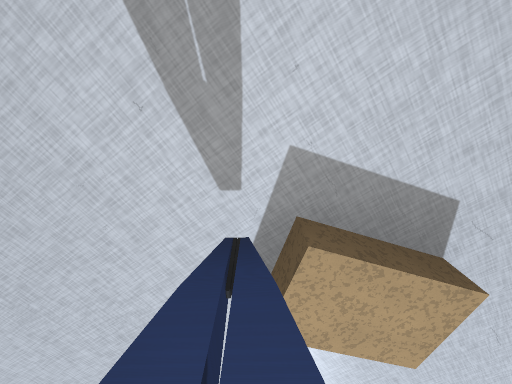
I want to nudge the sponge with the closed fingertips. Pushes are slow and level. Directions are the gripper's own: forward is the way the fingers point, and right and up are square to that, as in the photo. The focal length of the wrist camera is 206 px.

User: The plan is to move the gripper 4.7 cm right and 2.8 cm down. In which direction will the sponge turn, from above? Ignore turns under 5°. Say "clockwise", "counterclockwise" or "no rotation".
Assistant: no rotation
